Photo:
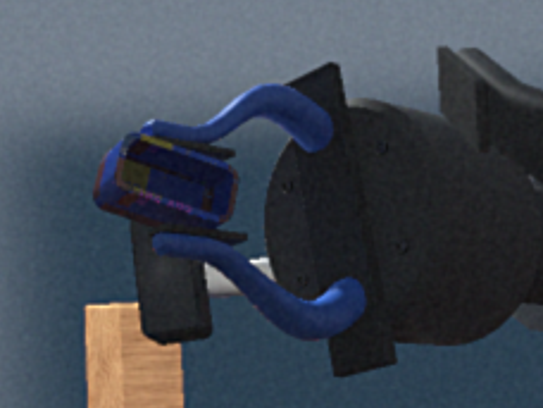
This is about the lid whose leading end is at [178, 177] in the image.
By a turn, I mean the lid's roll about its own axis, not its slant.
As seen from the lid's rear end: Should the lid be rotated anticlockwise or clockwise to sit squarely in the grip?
clockwise

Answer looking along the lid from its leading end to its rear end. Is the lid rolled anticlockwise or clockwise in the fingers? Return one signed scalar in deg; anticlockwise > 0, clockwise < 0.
-18

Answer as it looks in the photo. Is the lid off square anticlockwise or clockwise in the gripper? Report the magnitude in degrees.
clockwise, 18°
